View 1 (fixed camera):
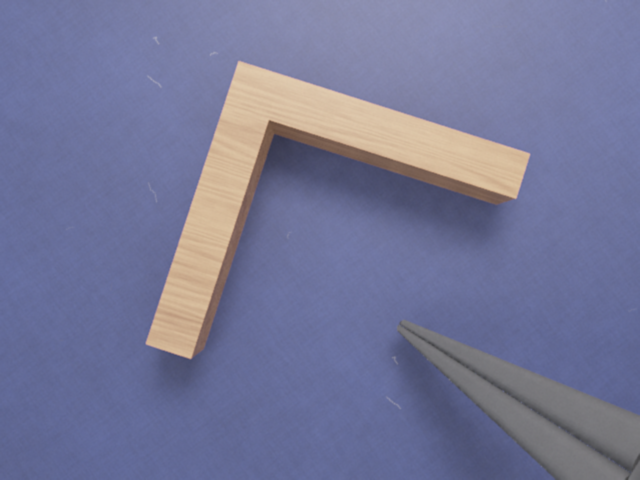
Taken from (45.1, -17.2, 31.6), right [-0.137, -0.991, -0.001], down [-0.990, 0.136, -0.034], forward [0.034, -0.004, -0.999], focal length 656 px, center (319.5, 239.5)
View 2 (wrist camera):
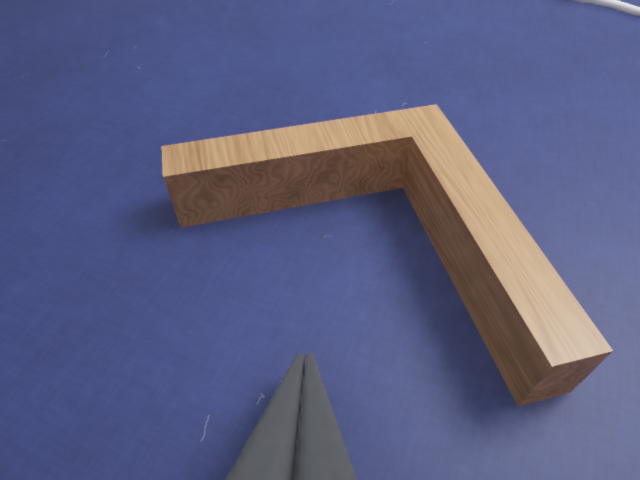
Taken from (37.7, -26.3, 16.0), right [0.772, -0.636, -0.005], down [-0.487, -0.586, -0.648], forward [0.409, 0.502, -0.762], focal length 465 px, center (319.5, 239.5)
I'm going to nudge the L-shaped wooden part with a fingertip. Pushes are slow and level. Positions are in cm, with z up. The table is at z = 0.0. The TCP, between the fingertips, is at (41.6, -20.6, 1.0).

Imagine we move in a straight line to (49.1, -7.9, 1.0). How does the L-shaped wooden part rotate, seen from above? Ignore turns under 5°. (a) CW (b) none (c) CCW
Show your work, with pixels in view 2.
The push goes from (304, 371) to (267, 119).
In view 2, it goes mostly up.
The center of mass is at (383, 200). Projected to the push's height, it's at (382, 210).
The push's line passes left of the center of mass.
Pushing up, left of the center of mass, turns it clockwise.
Answer: a

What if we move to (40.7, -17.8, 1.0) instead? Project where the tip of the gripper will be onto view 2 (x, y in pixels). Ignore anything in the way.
(237, 329)
